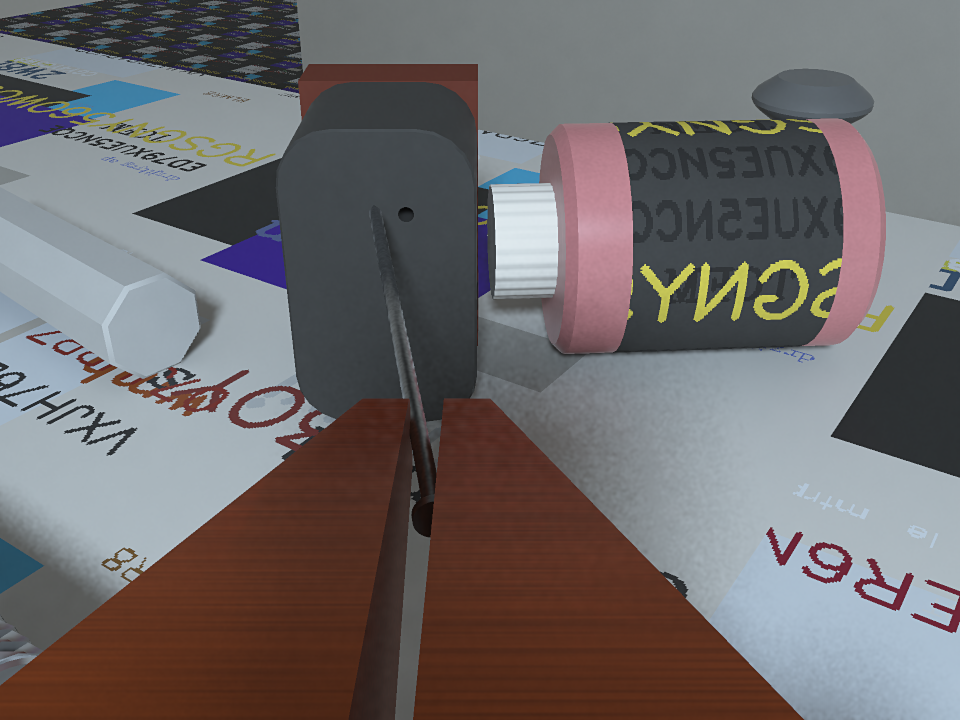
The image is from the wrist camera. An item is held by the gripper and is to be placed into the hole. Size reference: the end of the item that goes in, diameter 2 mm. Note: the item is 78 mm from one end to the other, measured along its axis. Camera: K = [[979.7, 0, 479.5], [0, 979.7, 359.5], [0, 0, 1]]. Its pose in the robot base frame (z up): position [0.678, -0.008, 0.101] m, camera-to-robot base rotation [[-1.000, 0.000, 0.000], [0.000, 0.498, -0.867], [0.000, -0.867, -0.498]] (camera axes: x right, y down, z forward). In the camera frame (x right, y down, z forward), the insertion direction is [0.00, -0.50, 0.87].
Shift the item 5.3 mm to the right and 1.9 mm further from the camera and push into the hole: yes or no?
No. Swing the item's rear end 9 degrees to the left, pivoting on its tip. Then make that move, and slide it straight in.

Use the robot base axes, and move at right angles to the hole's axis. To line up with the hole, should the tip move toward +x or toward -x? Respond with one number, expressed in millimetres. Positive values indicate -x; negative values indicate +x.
+4.7

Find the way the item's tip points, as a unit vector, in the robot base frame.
[0.17, -0.99, 0.02]

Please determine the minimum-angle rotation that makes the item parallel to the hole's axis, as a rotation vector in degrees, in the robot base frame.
[1, 0, -10]

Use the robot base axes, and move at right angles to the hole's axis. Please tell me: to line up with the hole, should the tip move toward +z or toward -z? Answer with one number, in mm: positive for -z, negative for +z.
+3.1
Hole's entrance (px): (406, 214)
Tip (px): (373, 206)
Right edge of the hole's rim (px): (413, 216)
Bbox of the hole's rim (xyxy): [398, 207, 414, 222]
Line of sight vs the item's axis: 22 degrees
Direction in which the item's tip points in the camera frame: [-0.17, -0.51, 0.85]
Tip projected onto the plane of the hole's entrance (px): (376, 196)
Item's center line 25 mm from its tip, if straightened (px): (356, 271)
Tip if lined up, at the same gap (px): (404, 224)
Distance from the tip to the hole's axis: 5.7 mm
